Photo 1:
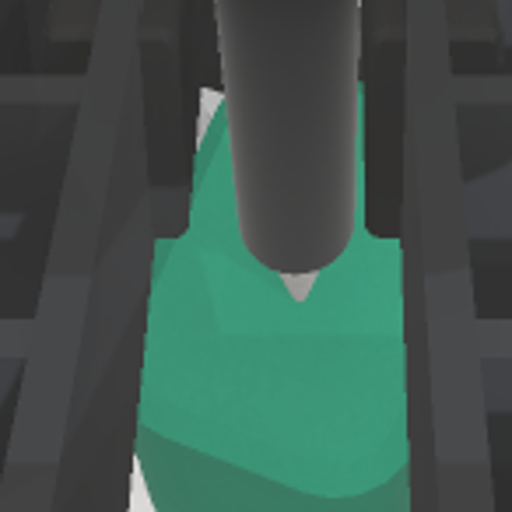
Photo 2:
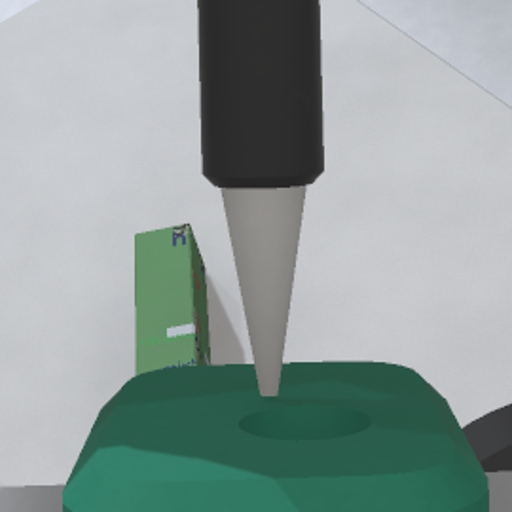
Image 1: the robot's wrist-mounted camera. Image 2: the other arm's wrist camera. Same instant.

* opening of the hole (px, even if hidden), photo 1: (301, 215)
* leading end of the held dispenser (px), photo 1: (299, 294)
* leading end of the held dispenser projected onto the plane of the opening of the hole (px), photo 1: (299, 295)

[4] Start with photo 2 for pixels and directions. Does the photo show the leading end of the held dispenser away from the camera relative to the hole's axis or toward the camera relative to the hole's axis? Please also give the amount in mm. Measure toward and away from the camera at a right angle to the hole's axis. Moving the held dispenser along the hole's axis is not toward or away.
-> 7.7 mm away

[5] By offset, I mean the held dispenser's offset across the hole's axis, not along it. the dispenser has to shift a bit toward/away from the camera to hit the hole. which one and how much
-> toward, 7.7 mm
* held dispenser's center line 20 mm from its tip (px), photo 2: (262, 158)
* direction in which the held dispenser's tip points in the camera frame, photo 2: [0.03, 1.00, -0.01]
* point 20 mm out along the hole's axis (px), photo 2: (298, 169)
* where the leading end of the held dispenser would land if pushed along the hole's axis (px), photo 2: (269, 399)
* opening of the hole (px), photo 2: (305, 421)
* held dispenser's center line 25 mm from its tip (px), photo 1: (295, 190)
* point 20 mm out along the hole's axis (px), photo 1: (298, 129)
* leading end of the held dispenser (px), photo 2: (269, 394)

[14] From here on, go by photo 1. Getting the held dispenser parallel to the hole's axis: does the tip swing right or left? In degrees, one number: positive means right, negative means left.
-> 0
